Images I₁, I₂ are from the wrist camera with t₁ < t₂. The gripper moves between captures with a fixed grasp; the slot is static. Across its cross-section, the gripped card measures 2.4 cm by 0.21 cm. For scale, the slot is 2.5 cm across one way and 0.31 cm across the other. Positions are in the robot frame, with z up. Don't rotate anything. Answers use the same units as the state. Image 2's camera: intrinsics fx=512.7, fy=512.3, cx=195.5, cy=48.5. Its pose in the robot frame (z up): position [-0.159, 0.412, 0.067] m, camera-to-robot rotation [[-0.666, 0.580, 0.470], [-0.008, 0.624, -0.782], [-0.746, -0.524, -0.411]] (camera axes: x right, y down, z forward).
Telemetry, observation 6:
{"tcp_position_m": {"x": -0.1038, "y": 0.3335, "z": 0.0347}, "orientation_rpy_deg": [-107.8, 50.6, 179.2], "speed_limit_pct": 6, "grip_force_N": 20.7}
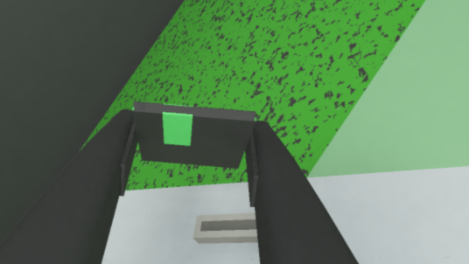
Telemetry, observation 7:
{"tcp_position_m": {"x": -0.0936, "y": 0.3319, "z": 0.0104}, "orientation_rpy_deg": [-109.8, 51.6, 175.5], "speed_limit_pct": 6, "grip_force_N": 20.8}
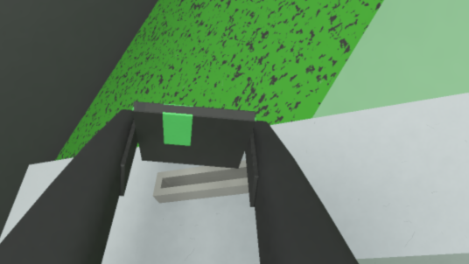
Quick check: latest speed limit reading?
6%
